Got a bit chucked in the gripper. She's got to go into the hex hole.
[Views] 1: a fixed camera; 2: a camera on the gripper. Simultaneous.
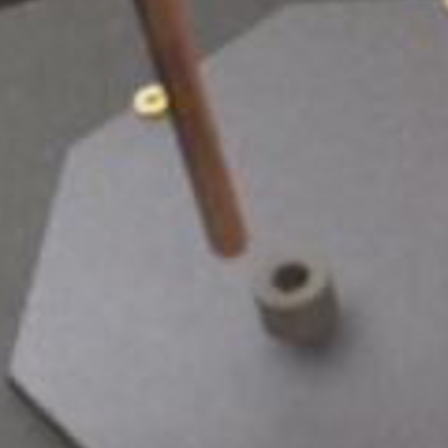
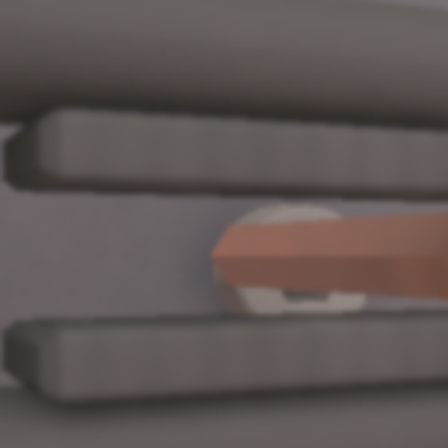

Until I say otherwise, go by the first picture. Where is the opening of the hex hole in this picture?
(290, 277)
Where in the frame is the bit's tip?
(230, 248)
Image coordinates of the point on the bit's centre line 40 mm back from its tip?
(164, 30)
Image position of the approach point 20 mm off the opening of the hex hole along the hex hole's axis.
(263, 180)
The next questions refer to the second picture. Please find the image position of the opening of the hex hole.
(308, 272)
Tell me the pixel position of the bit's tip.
(247, 255)
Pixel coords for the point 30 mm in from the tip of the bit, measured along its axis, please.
(374, 255)
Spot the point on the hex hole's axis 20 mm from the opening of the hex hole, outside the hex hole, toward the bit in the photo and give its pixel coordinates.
(387, 287)
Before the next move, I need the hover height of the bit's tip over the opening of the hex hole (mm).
8 mm
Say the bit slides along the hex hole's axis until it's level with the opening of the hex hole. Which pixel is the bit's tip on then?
(222, 251)
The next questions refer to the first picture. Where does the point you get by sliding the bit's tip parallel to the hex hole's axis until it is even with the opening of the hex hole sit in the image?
(241, 284)
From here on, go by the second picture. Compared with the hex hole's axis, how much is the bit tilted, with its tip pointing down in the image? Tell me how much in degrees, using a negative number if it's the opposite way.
3
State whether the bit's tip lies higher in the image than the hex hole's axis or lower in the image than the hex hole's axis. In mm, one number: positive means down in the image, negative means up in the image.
-2
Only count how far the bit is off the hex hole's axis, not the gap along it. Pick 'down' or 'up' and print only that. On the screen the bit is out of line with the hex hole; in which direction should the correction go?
down
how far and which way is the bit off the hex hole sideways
7 mm left
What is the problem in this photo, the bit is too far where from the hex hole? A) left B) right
A
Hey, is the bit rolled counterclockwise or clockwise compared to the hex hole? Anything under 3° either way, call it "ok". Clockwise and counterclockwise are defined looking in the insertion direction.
ok
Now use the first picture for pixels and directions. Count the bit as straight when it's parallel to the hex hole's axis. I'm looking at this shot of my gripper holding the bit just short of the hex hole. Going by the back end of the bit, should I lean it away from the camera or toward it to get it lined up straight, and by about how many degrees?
Toward the camera, 3°
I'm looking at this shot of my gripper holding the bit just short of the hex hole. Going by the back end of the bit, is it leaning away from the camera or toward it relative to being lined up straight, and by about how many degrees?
Away from the camera, 3°
